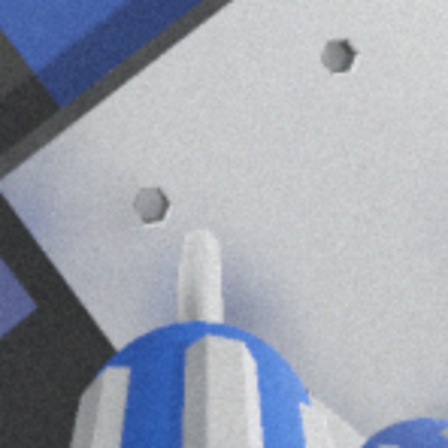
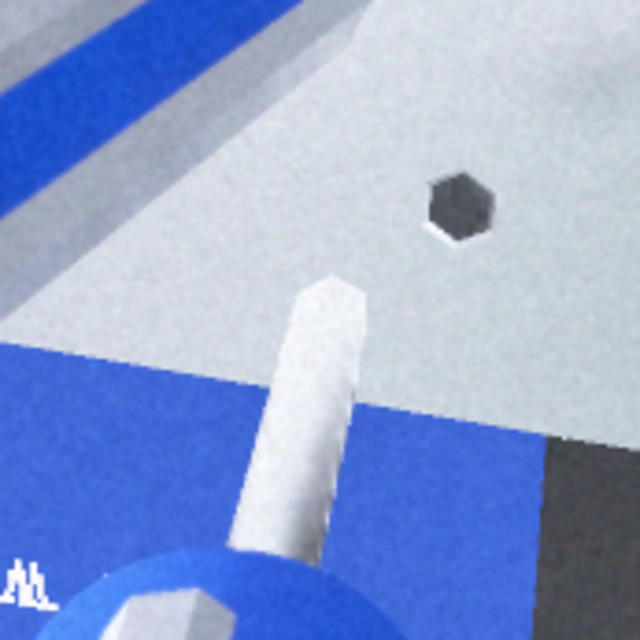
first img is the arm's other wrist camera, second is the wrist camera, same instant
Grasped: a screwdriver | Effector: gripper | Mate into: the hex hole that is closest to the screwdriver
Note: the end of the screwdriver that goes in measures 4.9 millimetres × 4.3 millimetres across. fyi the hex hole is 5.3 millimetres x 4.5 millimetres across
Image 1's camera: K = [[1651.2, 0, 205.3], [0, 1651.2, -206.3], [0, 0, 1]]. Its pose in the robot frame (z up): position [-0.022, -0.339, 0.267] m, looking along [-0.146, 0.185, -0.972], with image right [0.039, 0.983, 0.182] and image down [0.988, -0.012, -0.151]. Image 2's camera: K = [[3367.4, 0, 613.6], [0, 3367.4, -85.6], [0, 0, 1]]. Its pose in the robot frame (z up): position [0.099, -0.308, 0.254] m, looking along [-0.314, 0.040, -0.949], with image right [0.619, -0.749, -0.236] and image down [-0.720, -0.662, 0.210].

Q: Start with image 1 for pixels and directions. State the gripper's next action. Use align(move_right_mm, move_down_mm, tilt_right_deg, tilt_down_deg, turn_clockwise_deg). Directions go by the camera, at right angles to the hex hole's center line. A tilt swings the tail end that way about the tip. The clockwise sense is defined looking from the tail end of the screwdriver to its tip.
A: align(-1.3, -2.2, 10, -9, 5)
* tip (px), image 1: (199, 246)
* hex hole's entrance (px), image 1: (152, 206)
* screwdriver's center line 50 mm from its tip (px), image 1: (198, 395)
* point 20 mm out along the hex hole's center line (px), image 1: (176, 221)
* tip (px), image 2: (332, 310)
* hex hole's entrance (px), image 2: (458, 209)
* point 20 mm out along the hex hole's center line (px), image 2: (374, 298)
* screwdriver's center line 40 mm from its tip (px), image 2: (269, 570)
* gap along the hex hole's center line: 29.9 mm
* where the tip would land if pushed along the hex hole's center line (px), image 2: (464, 176)
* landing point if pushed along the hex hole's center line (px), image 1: (162, 222)

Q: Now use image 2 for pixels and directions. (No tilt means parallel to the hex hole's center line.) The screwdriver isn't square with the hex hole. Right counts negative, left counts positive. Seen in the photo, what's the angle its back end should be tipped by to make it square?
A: 14°

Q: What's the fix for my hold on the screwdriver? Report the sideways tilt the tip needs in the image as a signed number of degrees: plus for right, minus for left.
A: 14°
